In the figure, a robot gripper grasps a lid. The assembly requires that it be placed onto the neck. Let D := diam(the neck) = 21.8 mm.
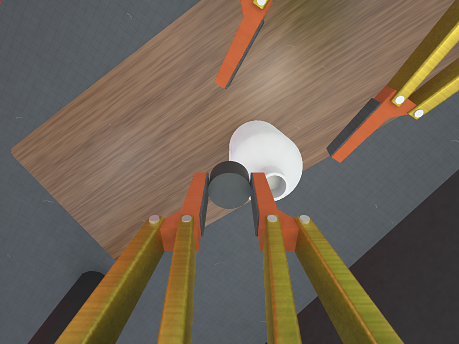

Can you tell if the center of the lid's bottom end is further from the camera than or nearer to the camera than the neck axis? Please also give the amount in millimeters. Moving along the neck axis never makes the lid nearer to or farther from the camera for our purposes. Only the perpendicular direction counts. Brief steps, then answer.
Leading end at [229, 178], neck at [274, 186]
Gap along the axis ≈ 4.3 mm
Pushed straight on, it lands at [229, 176]
Its miss has a component of 20.9 px nearer to the camera
Scale that way ≈ 1.29 px/mm
Offset = 20.9 / 1.29 = 16.2 mm
Final answer: Nearer, 16.2 mm
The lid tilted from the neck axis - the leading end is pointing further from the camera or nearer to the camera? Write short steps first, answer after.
If it were straight, the lid would be seen about 20° from end-on
It's seen about 30° from end-on
Its tail end leans 30 - 20 = 10° further from the camera, so its leading end points nearer to the camera
Final answer: Nearer
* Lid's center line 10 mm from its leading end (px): [229, 185]
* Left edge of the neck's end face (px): [259, 190]
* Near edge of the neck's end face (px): [271, 173]
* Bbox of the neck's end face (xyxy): [259, 173, 288, 199]
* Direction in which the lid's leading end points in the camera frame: [0.00, -0.49, 0.87]
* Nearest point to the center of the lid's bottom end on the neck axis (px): [275, 189]
